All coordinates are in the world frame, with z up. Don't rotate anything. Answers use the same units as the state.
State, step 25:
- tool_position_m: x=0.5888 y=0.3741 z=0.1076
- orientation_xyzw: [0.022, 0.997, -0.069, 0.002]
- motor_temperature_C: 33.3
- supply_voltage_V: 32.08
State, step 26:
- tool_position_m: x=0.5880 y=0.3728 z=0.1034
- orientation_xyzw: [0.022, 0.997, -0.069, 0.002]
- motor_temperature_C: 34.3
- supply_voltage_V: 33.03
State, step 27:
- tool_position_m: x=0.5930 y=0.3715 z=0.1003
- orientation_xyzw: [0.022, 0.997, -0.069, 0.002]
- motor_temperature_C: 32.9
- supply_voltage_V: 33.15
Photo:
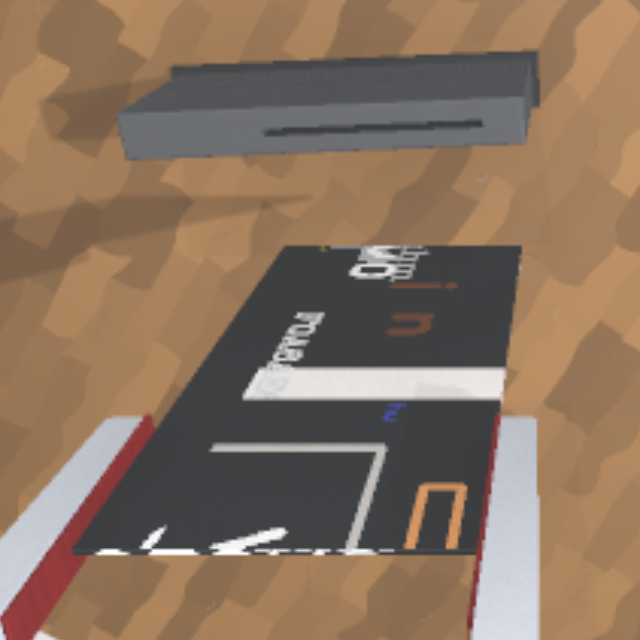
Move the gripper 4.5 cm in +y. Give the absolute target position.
x=0.5930 y=0.4165 z=0.1003
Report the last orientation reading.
[0.022, 0.997, -0.069, 0.002]
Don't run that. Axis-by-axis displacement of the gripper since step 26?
x=0.0050 y=-0.0013 z=-0.0031
